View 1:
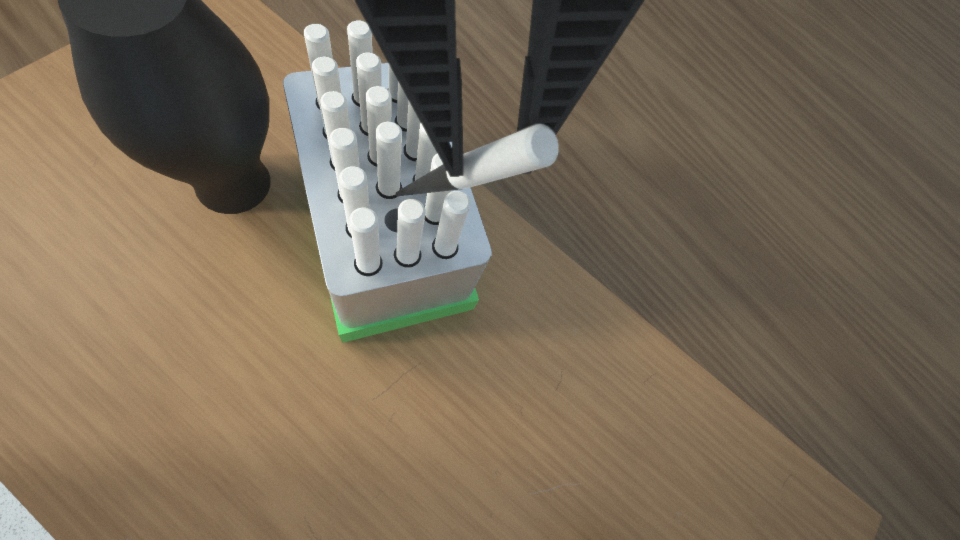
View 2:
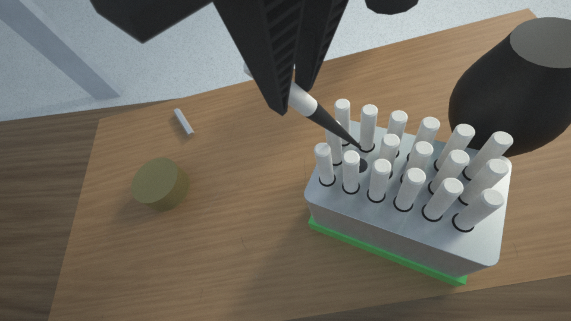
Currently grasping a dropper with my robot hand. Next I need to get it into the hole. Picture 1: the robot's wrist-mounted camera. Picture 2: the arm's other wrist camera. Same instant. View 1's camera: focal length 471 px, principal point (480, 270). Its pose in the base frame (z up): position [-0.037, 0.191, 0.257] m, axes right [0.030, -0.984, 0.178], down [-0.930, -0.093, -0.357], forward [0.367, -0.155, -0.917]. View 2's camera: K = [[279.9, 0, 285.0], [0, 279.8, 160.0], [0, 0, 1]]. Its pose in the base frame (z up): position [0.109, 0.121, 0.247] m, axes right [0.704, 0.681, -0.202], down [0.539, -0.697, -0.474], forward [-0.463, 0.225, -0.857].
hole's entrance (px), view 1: (398, 220)
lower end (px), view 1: (397, 194)
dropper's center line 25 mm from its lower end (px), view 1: (423, 185)
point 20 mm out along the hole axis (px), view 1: (399, 197)
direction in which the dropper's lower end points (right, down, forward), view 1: [-0.50, -0.02, 0.86]
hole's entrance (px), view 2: (358, 165)
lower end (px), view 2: (360, 147)
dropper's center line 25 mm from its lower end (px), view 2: (338, 130)
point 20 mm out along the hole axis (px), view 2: (359, 150)
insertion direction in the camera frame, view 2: [0.20, 0.47, 0.86]
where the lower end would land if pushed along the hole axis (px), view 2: (359, 164)
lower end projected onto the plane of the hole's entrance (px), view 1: (396, 220)
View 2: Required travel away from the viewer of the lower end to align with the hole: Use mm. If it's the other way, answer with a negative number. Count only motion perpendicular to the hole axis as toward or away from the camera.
-0.6
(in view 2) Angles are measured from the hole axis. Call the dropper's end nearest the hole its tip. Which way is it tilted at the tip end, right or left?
right
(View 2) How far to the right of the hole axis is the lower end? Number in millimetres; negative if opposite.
0.2
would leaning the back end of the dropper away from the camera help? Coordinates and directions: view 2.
yes
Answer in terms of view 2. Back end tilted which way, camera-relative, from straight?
Toward the camera.
